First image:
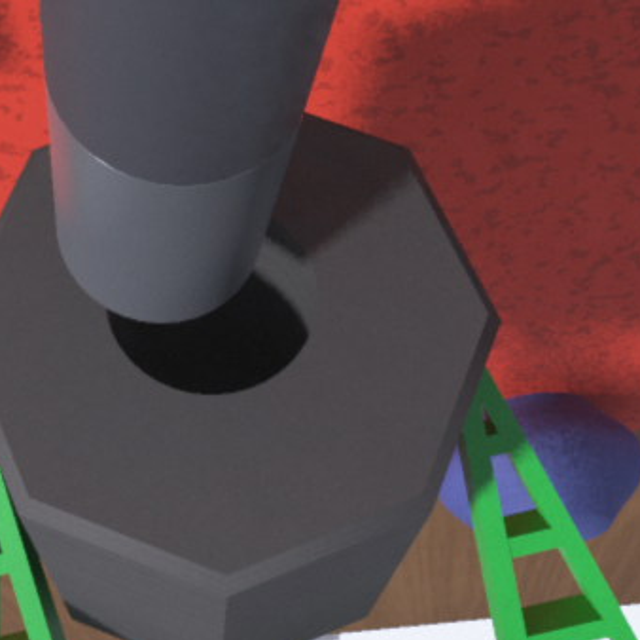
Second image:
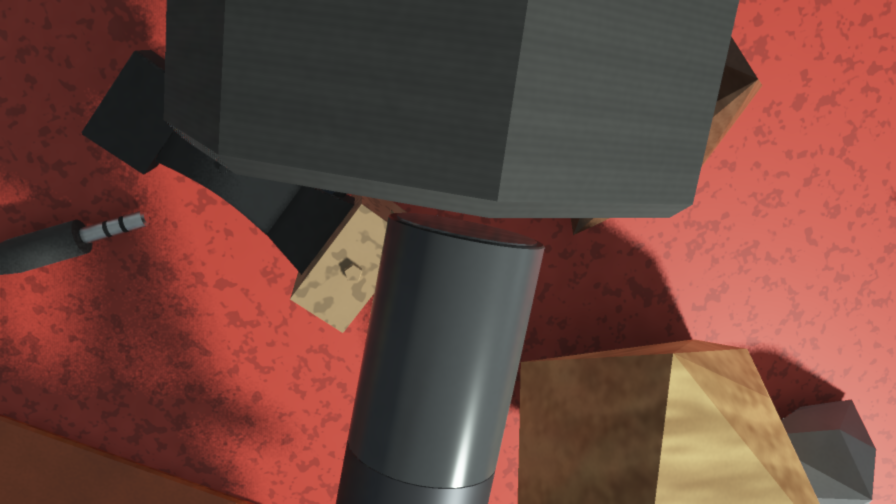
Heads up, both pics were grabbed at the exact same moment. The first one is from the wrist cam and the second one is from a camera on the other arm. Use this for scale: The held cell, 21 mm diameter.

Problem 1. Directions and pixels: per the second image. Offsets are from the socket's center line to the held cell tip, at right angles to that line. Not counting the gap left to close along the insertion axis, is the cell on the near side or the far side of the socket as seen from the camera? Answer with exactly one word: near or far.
far
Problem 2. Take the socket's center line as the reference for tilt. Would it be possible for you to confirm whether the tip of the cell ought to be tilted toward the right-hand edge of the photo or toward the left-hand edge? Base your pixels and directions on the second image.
It ought to be tilted toward the left-hand edge.
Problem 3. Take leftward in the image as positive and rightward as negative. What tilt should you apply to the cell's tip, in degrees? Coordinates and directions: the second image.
3°
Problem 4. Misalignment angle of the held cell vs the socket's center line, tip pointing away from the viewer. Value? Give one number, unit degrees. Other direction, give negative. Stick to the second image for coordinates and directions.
6
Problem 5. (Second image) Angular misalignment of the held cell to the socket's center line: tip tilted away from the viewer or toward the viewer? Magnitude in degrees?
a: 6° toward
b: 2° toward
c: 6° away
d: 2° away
c
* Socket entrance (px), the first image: [211, 295]
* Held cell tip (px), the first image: [159, 226]
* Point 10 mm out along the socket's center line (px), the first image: [212, 251]
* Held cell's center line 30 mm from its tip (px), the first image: [177, 71]
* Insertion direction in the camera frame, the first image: [0.00, 0.30, 0.95]
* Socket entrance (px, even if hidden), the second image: [440, 163]
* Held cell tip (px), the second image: [467, 227]
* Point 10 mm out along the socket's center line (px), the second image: [430, 241]
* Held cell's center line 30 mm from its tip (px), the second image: [424, 438]
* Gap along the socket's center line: 8.6 mm
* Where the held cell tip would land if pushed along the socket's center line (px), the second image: [476, 163]
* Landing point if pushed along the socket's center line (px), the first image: [162, 265]
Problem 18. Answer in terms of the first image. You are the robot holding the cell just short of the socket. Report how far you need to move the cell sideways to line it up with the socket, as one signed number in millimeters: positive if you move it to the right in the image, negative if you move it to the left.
+5.2 mm
